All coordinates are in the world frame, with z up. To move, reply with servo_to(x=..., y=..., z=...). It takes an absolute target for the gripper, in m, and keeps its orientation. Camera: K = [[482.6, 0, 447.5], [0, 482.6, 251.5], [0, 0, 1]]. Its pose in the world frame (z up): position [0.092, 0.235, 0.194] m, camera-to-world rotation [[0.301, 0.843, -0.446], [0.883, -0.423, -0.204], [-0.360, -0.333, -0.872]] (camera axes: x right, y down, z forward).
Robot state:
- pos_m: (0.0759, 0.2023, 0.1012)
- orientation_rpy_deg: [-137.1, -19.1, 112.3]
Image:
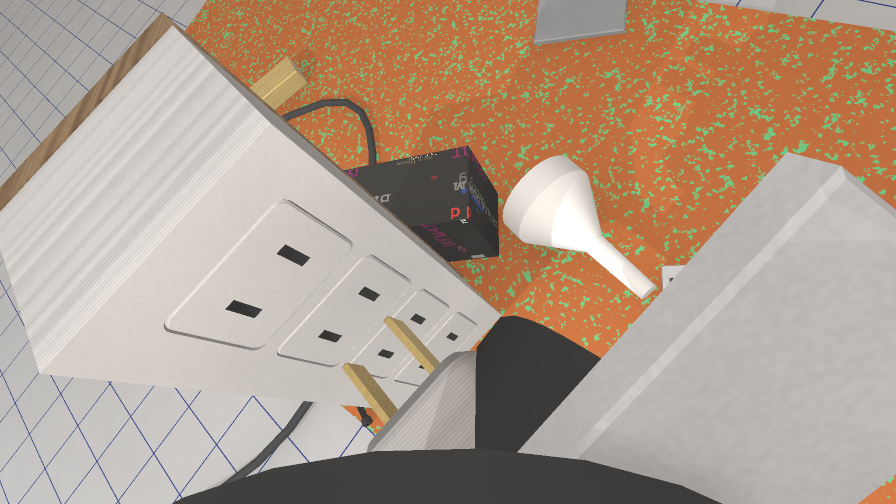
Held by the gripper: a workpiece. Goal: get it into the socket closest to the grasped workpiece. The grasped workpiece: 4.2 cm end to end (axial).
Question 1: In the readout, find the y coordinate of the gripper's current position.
0.2023 m
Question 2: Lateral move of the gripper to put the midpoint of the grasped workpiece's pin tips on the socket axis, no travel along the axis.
servo_to(x=0.0761, y=0.2018, z=0.0991)
